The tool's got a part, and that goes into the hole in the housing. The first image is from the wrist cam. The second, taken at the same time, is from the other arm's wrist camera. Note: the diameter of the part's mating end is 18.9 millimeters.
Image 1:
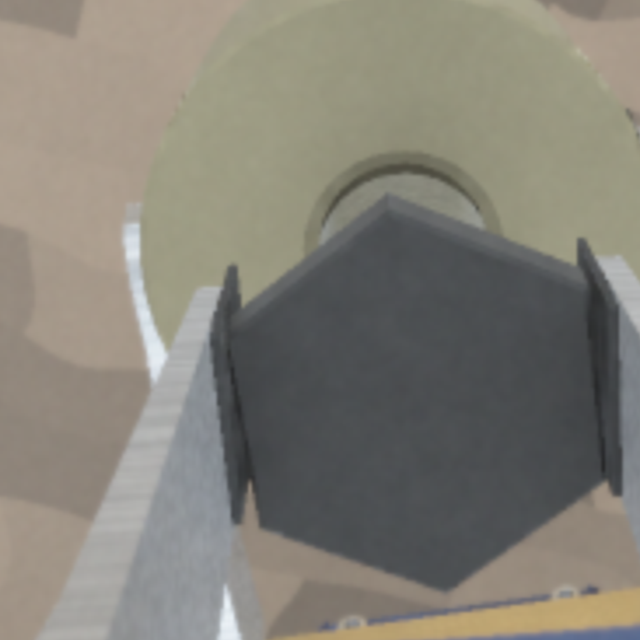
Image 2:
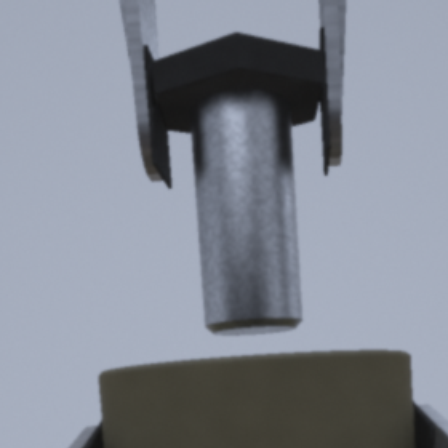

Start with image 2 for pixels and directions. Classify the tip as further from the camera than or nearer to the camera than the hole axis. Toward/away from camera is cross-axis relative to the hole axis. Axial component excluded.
Further
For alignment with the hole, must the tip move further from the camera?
No
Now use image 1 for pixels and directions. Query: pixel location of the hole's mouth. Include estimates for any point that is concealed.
(403, 251)
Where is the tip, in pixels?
(404, 256)
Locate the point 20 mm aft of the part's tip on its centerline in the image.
(409, 313)
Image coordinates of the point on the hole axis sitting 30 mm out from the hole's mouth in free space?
(412, 335)
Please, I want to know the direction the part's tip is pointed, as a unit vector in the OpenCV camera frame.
[-0.02, -0.39, 0.92]
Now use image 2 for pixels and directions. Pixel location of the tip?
(254, 331)
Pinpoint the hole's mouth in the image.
(256, 364)
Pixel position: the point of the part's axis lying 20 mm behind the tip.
(247, 224)
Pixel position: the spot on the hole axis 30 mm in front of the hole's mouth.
(245, 202)
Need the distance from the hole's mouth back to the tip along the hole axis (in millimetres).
6.3
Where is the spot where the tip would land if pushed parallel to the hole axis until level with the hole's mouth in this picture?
(256, 364)
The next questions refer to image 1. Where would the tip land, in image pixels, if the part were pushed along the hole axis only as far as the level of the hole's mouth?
(402, 241)
